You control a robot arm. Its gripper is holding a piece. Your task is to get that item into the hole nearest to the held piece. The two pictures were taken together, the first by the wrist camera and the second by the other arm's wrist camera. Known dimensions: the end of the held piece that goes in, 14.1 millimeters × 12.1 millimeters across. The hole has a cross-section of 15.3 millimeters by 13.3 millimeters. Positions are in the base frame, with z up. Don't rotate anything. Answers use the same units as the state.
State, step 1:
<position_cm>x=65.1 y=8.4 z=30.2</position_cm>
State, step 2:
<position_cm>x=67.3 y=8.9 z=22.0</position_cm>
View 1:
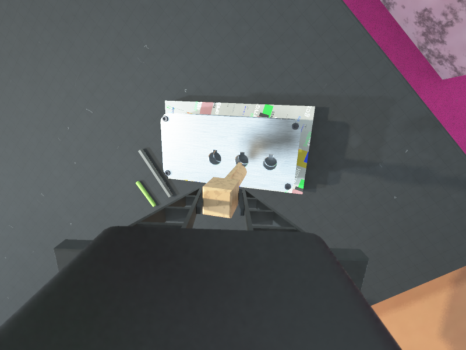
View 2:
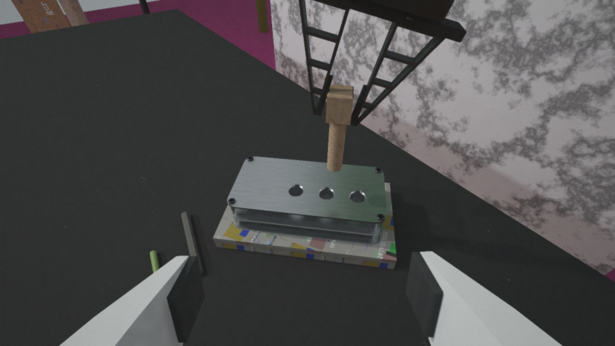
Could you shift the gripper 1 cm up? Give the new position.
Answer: x=67.3 y=8.9 z=23.0

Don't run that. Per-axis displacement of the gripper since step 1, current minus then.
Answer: x=2.2 y=0.5 z=-8.2
